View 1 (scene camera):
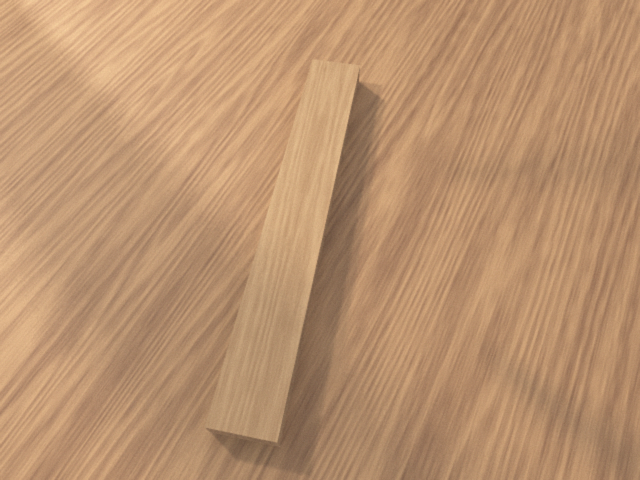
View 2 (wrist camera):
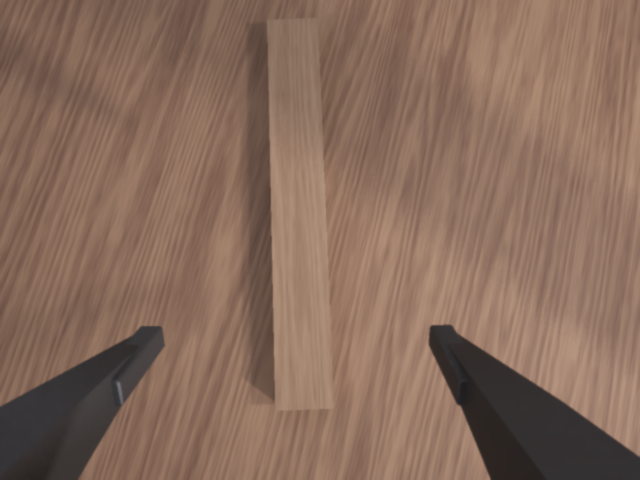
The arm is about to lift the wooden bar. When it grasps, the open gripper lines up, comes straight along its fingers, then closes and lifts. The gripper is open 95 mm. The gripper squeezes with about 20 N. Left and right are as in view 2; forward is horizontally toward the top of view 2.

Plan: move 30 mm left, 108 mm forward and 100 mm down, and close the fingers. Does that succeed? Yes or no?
Yes
